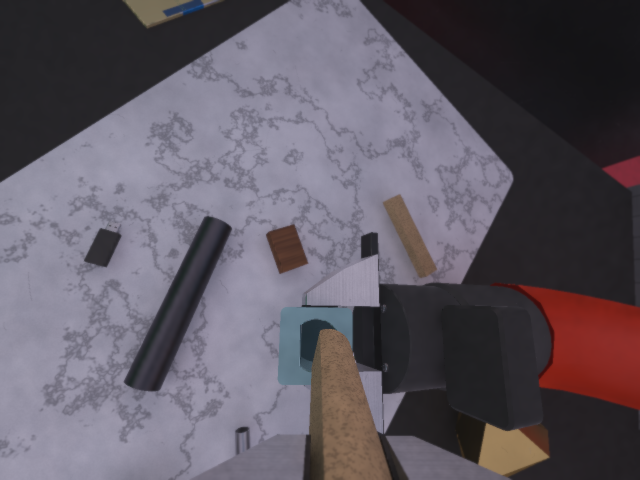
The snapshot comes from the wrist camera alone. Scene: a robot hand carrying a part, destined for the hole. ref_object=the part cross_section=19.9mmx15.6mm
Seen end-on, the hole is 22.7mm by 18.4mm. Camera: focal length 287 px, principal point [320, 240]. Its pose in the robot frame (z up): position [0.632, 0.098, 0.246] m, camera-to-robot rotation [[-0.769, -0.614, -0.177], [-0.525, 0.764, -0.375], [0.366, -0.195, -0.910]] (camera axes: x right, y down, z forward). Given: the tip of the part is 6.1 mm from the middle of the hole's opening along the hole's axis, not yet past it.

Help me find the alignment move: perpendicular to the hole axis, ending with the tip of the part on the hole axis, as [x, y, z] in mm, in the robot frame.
[5.2, 1.2, -1.7]
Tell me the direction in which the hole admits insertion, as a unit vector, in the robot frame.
[-0.28, -0.17, -0.95]
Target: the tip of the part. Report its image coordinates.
[328, 351]
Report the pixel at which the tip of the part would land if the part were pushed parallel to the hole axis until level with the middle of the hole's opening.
[327, 349]
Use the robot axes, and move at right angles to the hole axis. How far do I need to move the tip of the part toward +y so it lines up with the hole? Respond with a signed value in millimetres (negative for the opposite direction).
1
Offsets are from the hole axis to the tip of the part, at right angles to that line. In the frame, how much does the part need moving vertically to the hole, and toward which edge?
2 mm, toward the top edge
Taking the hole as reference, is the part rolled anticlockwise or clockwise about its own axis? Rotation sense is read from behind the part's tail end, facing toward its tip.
clockwise
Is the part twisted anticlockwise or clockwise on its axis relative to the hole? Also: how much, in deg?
clockwise, 12°
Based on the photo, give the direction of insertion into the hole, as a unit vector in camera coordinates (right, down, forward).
[-0.04, 0.23, 0.97]
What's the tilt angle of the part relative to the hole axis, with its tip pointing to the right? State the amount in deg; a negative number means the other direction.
2
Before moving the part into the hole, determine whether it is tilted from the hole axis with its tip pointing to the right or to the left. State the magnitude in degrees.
right, 2°
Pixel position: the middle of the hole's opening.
[316, 345]
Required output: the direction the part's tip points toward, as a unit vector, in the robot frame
[-0.16, -0.38, -0.91]
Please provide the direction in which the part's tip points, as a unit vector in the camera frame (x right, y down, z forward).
[-0.01, -0.01, 1.00]
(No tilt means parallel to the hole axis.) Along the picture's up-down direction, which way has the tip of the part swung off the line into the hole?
Upward
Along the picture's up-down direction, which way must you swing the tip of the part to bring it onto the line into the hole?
Downward
